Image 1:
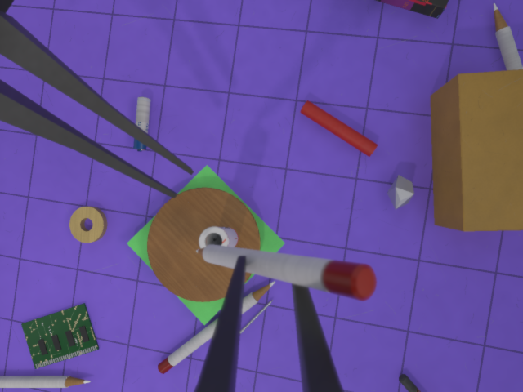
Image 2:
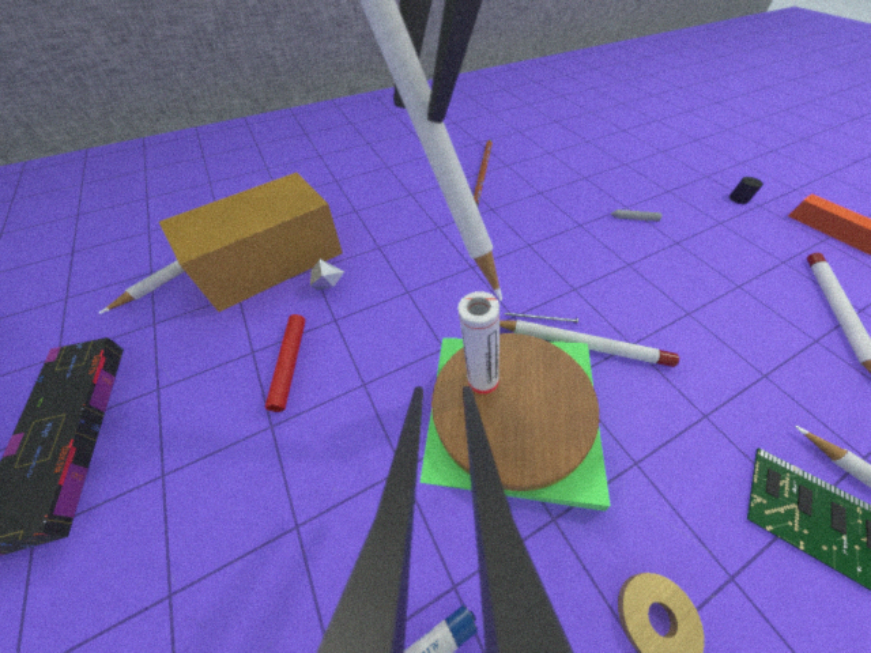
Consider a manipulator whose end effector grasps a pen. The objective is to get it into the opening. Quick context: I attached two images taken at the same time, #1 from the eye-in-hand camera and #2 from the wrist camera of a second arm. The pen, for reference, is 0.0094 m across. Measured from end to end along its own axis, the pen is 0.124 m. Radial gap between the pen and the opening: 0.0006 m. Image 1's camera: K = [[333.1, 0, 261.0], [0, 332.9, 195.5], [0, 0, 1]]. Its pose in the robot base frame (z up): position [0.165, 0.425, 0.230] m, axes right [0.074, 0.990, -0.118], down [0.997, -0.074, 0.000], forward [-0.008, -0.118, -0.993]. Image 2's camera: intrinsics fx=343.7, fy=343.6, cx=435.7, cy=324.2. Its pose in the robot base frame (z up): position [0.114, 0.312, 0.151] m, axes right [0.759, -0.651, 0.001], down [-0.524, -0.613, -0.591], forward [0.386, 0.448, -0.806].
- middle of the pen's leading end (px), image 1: [196, 250]
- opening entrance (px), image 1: [213, 241]
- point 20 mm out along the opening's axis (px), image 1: [207, 242]
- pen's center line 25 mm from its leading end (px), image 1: [213, 254]
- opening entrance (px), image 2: [478, 306]
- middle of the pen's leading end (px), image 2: [501, 299]
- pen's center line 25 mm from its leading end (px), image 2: [477, 243]
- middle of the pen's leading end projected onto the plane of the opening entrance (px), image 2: [501, 311]
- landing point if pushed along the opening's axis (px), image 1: [199, 250]
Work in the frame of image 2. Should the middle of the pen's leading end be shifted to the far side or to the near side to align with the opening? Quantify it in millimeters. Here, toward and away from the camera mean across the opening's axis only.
3.1 mm to the far side
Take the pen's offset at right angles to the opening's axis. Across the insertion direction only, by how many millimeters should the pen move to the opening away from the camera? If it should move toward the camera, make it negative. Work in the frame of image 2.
+3.1 mm
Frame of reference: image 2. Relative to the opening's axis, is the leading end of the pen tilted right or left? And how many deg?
20 deg right
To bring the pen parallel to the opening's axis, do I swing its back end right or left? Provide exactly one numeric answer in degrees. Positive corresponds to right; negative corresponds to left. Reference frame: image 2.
20
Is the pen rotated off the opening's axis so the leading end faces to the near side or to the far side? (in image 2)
near side
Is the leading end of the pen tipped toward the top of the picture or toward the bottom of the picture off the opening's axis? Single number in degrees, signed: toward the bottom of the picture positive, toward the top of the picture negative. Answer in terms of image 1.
-1
